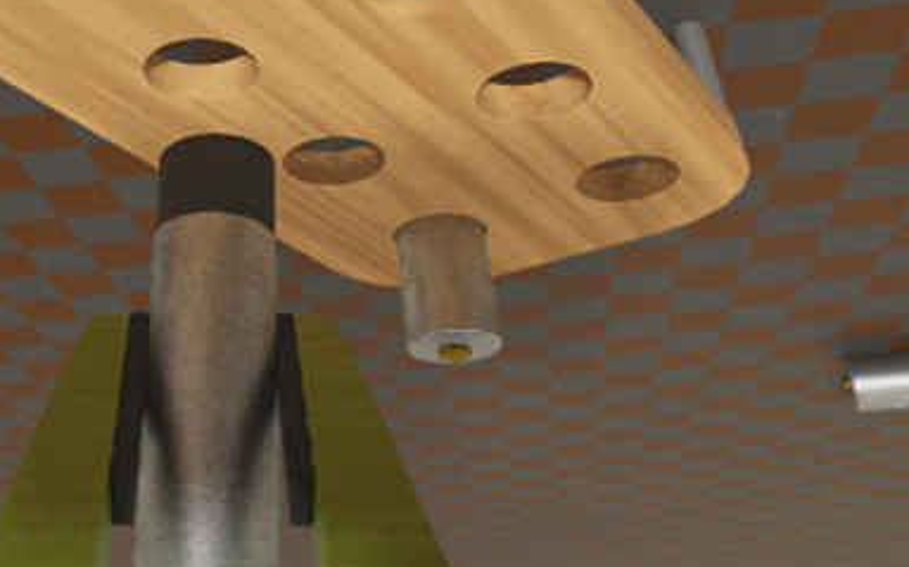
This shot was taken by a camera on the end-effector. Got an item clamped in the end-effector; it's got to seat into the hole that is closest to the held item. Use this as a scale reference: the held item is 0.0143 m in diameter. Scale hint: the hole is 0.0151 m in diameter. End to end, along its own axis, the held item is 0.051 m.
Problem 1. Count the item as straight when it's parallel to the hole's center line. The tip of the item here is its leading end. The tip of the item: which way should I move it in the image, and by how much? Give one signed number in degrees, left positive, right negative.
1.6°

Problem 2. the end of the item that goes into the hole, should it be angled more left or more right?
left

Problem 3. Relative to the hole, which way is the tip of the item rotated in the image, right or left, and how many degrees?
Right, 1.6 degrees

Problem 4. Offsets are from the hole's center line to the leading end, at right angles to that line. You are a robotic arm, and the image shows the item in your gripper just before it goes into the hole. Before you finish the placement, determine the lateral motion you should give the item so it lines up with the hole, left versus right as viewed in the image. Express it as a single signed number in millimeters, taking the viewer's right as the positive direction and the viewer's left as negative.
-2.1 mm

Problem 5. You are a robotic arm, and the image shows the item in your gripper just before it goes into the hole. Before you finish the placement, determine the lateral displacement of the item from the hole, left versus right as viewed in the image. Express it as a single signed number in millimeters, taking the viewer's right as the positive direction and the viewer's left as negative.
+2.1 mm

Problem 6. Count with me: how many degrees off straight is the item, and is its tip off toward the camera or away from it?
1.8 degrees, away from the camera.

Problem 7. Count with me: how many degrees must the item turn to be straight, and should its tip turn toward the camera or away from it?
1.8 degrees, toward the camera.
